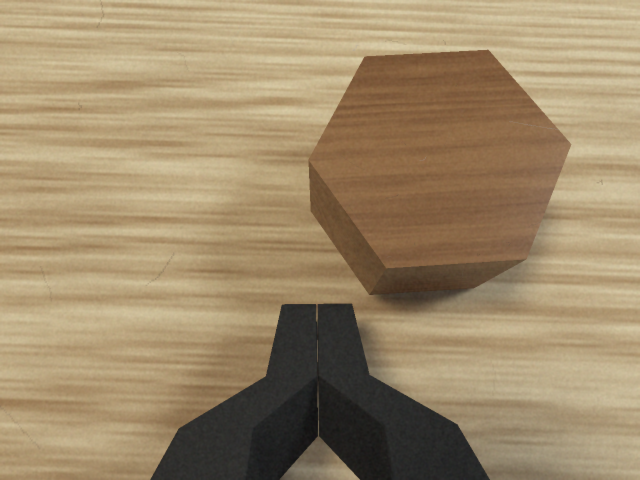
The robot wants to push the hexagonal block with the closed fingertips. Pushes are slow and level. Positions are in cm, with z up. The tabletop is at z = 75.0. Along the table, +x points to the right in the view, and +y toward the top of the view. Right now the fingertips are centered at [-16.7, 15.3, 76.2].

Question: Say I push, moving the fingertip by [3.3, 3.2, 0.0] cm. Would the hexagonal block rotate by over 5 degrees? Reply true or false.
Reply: true

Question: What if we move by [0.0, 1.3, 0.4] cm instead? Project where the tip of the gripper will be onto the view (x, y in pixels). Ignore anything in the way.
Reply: [317, 282]

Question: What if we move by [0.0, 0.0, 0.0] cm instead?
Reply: [317, 332]

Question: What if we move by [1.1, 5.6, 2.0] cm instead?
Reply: [361, 99]

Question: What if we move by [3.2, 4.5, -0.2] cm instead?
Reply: [427, 174]
